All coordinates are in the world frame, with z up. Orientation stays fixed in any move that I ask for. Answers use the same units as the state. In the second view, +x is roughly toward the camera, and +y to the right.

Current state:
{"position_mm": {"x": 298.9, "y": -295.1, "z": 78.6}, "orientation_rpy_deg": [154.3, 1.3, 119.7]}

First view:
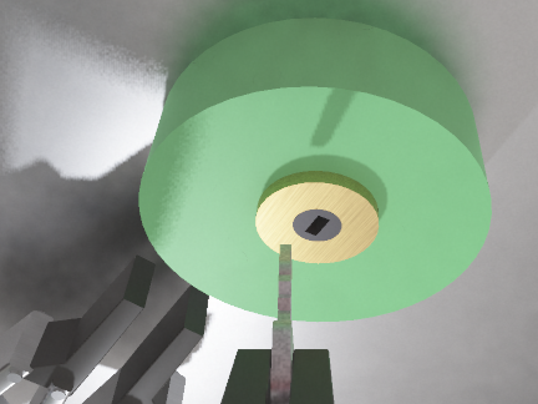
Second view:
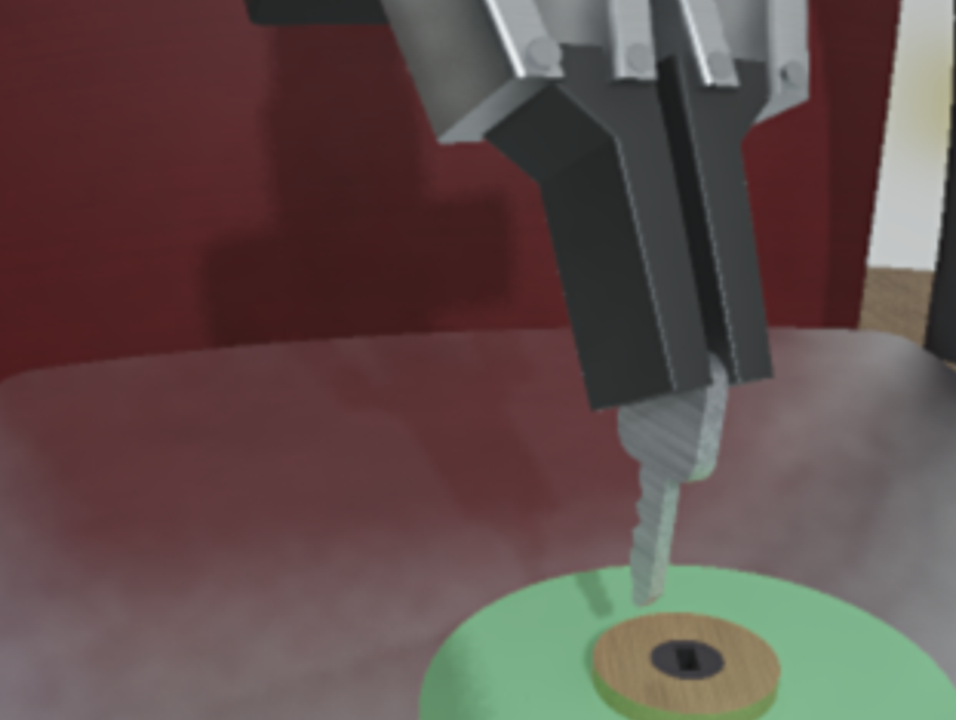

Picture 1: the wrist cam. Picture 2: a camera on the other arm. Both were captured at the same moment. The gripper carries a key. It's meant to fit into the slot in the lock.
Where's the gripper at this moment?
{"x": 298.9, "y": -295.1, "z": 78.6}
